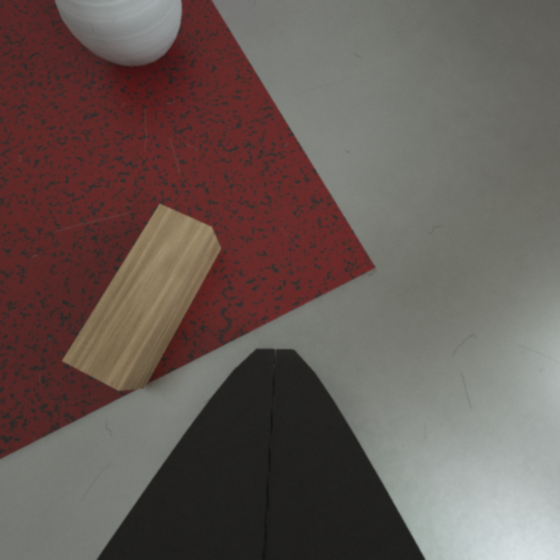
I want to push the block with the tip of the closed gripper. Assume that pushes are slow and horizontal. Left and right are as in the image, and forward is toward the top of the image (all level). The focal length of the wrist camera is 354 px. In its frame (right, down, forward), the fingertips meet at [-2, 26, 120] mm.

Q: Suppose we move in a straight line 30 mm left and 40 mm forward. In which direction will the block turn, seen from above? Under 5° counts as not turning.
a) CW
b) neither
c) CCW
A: c

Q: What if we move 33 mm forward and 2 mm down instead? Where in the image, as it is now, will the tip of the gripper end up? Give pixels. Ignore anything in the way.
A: [275, 266]
